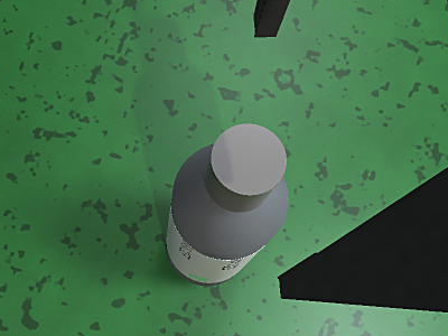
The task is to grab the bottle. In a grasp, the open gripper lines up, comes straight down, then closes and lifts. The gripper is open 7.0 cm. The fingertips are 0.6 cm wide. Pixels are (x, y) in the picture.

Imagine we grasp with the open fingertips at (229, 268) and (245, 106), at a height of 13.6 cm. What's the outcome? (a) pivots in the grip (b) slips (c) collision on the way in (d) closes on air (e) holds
e
